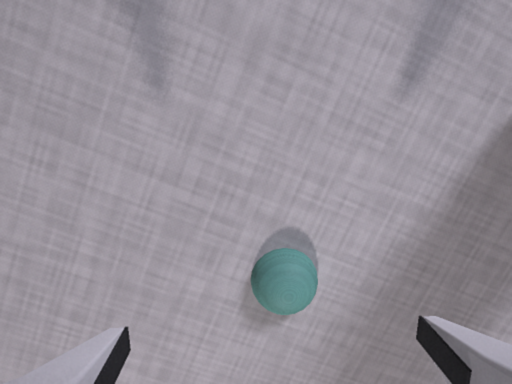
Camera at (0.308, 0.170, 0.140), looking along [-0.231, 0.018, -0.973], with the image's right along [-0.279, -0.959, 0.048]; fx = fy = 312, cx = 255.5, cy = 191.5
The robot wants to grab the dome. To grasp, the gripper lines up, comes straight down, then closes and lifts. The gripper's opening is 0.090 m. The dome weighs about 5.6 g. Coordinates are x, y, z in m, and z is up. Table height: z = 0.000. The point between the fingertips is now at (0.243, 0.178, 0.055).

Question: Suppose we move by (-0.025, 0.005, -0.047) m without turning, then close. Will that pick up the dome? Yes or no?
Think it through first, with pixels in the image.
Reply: Open fingertips: (173, 316) and (361, 310)
Their height above the table: 0.008 m
Way in: clear.
The fingers overlap it by 0.006 m from their tips.
They only catch its edge, so the first finger pushes it aside.
Answer: No

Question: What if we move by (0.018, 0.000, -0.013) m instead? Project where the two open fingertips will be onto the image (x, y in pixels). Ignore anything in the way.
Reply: (123, 267) and (388, 259)

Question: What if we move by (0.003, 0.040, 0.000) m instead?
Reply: (2, 366) and (294, 354)

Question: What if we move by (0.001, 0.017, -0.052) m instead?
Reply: (132, 270) and (322, 265)

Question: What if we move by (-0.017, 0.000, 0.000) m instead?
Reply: (149, 381) and (424, 369)

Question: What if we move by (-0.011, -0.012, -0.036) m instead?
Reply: (196, 294) and (403, 288)
